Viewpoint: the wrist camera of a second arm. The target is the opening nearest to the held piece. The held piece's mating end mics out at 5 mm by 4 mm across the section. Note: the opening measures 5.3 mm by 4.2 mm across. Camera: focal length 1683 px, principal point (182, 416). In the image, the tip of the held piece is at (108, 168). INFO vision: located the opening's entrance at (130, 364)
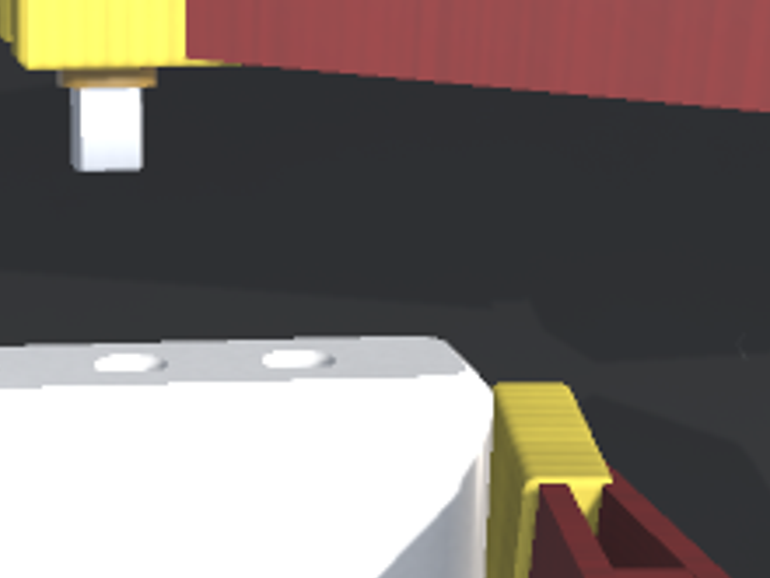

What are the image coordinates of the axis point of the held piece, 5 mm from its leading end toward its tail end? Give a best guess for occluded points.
(106, 96)

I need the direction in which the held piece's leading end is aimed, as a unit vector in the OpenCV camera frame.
[0.01, 0.96, 0.26]

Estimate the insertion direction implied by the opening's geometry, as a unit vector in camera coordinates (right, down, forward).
[0.01, 0.95, 0.31]

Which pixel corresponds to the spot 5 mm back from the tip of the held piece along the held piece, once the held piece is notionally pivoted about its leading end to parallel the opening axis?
(106, 97)

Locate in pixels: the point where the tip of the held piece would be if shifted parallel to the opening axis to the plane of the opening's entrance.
(111, 352)

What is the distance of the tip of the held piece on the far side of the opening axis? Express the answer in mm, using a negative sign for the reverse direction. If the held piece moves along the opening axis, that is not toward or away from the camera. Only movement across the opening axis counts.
3

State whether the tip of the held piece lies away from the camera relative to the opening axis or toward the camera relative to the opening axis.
Away

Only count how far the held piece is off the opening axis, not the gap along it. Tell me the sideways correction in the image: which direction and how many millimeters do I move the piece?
Right, 1 mm

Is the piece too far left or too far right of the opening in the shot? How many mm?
Left, 1 mm
